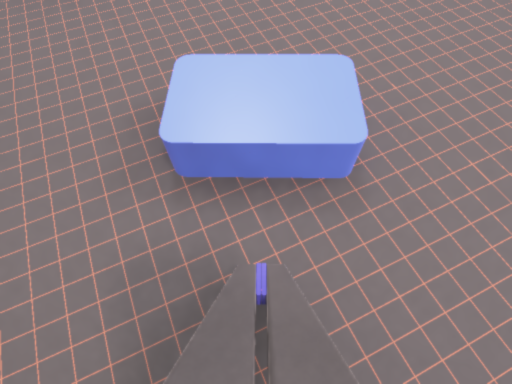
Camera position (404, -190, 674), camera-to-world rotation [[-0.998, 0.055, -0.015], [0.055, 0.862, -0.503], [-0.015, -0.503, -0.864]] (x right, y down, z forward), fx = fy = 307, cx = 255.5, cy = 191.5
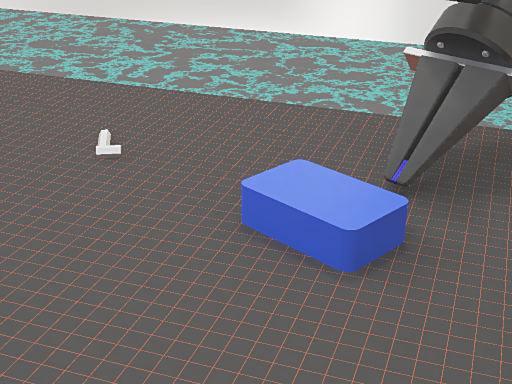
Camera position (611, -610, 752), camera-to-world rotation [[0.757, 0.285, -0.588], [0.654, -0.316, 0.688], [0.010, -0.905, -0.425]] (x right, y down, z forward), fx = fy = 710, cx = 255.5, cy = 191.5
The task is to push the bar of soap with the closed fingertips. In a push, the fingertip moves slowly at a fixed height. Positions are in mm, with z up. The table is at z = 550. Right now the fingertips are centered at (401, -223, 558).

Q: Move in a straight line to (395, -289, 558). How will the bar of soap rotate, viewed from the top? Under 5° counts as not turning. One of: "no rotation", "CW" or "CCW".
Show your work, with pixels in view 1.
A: The push goes from (261, 268) to (264, 134).
In view 1, it goes mostly up.
The center of mass is at (262, 114). Projected to the push's height, it's at (262, 121).
The push's line passes through the center of mass.
Pushing up, through the center of mass, slides it with almost no turn.
Answer: no rotation

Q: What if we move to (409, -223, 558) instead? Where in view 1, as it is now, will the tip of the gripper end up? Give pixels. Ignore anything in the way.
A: (242, 269)
